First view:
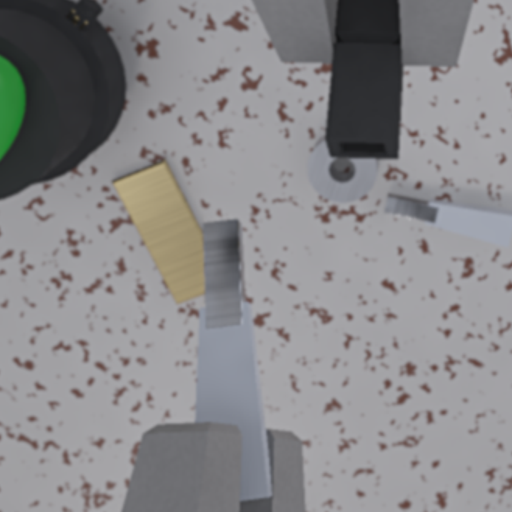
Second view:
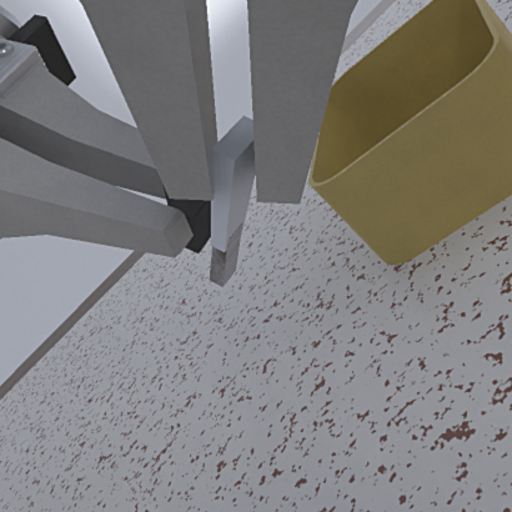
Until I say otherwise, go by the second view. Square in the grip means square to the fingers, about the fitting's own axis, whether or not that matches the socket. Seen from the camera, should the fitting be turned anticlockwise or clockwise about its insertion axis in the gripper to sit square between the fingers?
Anticlockwise
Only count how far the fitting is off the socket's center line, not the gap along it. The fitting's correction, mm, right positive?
-4.2 mm
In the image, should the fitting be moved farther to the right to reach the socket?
No
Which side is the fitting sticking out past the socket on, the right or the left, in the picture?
right
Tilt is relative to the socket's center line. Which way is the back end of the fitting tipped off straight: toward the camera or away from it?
The back end is tipped away from the camera.
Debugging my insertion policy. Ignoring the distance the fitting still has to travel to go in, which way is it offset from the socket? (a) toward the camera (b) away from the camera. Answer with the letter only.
a
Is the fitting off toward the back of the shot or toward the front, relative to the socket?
Toward the front
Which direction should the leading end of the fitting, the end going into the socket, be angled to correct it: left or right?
right
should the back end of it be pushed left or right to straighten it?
left
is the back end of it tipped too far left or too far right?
right
